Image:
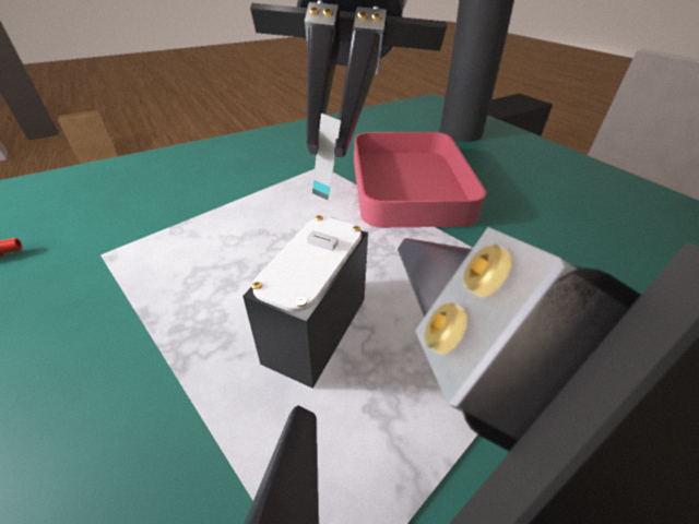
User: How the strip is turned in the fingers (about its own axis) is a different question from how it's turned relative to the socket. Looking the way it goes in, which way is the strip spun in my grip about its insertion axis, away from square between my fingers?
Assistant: Clockwise

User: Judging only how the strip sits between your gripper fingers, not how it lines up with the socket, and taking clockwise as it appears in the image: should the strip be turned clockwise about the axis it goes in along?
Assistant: No

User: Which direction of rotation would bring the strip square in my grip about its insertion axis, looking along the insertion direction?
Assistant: Counterclockwise

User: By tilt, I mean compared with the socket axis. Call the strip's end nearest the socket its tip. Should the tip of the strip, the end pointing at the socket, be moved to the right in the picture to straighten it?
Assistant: Yes

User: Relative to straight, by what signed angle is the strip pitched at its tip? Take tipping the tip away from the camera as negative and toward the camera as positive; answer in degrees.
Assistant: -5.3°
